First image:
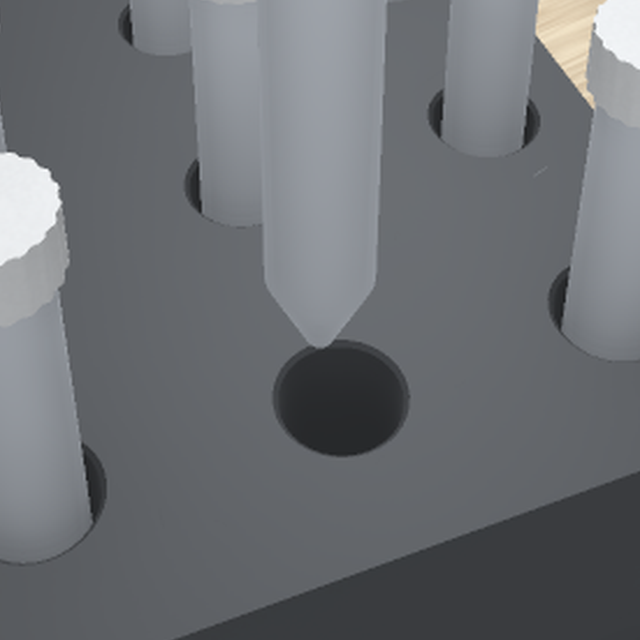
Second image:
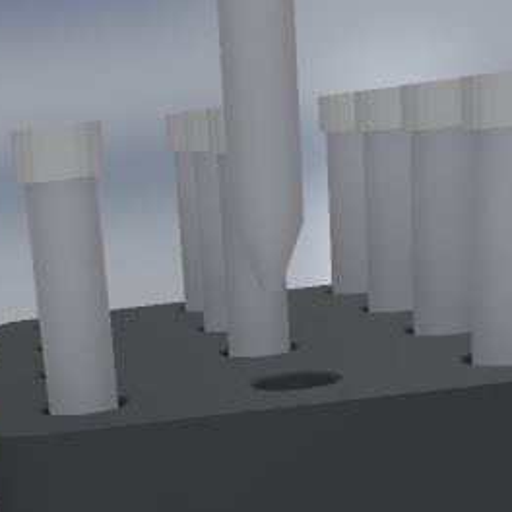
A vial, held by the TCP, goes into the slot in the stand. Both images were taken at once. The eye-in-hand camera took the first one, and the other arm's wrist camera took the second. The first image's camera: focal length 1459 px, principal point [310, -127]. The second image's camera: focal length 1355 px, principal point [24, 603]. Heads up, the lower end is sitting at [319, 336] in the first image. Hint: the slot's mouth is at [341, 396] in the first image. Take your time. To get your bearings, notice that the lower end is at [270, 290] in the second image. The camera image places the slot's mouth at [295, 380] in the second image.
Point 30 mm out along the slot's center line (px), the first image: [343, 249]
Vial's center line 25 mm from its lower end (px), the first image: [320, 201]
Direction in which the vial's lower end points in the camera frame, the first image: [0.00, 0.83, 0.56]
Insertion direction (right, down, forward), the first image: [0.00, 0.83, 0.56]
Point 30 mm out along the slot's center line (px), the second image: [287, 228]
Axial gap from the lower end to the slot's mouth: 18.8 mm
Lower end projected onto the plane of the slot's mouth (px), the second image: [275, 386]
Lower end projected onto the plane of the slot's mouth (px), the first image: [319, 425]
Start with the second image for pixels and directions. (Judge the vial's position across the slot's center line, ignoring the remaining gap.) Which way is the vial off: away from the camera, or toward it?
toward
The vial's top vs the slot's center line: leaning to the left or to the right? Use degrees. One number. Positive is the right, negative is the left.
0
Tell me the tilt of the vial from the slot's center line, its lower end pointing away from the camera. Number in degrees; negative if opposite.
0
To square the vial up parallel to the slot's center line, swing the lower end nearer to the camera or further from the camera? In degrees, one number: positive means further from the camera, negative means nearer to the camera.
0
